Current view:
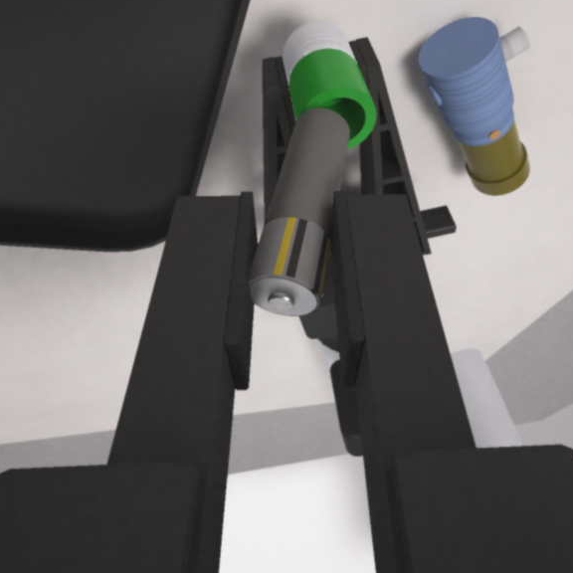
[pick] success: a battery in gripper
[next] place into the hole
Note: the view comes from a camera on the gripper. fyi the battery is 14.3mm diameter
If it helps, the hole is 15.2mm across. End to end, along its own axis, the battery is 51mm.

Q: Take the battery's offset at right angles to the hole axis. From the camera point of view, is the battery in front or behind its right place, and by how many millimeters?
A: In front, 1.1 mm

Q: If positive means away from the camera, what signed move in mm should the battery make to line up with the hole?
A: +1.1 mm

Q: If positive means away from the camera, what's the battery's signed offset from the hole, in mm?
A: -1.1 mm

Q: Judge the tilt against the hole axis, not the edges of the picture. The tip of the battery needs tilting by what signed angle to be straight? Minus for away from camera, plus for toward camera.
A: +6°

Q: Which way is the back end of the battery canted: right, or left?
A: It's canted left.

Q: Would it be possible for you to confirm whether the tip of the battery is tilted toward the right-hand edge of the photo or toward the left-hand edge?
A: It is tilted toward the right-hand edge.

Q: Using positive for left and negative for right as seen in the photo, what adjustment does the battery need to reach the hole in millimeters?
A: -4.4 mm

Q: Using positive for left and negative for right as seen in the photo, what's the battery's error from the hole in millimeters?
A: +4.4 mm
